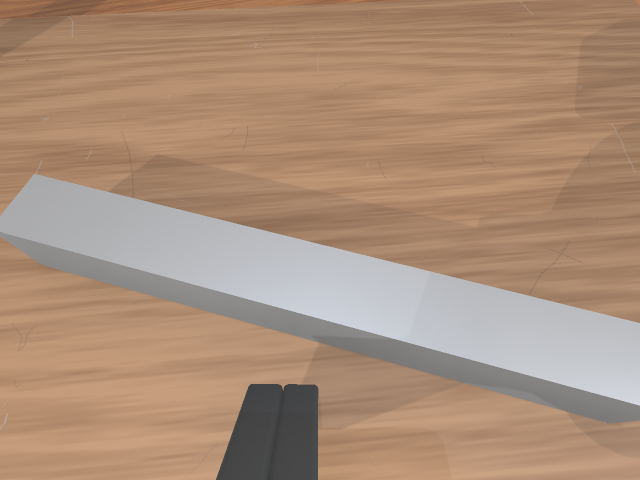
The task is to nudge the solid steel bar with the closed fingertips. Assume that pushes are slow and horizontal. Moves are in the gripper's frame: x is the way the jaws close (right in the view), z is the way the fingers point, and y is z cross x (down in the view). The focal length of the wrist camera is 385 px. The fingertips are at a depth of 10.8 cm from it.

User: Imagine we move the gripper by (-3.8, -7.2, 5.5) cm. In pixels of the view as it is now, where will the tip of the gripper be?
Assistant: (200, 167)

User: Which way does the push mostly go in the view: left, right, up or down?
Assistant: up

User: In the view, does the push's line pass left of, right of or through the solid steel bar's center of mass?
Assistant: Left of it

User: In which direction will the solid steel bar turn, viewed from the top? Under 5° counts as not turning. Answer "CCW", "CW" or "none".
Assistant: CW

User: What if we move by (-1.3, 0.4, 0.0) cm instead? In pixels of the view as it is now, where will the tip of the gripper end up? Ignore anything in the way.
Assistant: (236, 434)

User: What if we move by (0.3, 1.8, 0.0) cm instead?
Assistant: (293, 479)
